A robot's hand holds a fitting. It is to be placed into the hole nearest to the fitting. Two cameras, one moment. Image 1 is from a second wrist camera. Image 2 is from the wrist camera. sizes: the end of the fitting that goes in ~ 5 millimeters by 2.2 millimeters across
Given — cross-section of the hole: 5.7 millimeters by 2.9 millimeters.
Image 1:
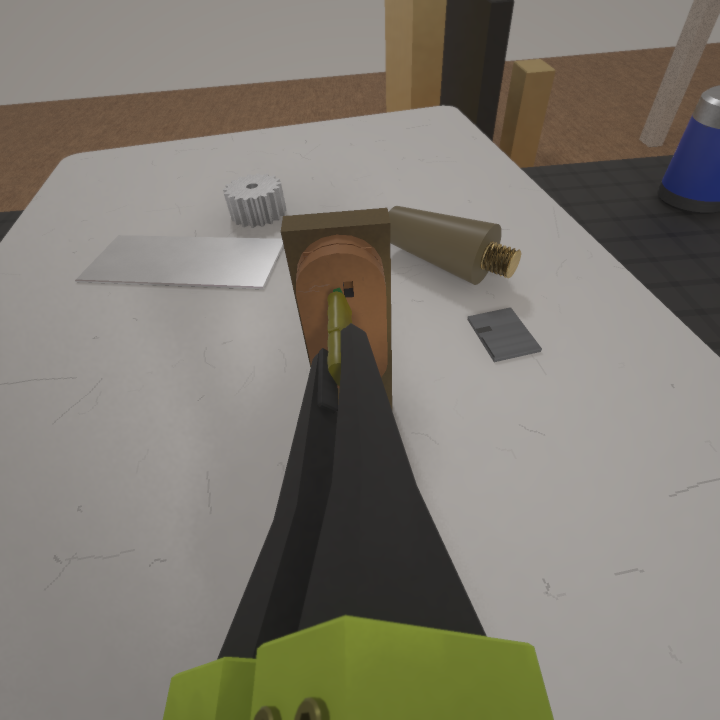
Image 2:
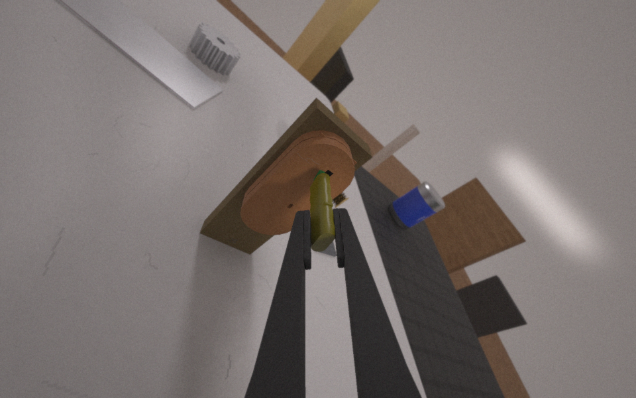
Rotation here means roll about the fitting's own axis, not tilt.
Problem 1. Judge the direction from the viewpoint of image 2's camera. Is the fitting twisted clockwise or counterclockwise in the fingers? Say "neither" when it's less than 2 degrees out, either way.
clockwise

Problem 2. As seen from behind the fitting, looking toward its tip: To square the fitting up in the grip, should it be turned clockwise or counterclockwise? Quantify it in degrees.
counterclockwise, 30 degrees

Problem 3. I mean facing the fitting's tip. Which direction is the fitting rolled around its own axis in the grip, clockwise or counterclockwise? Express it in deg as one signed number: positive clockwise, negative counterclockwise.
-30

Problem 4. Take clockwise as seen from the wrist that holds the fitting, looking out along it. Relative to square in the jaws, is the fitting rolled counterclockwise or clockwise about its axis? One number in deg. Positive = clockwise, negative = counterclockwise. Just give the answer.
30
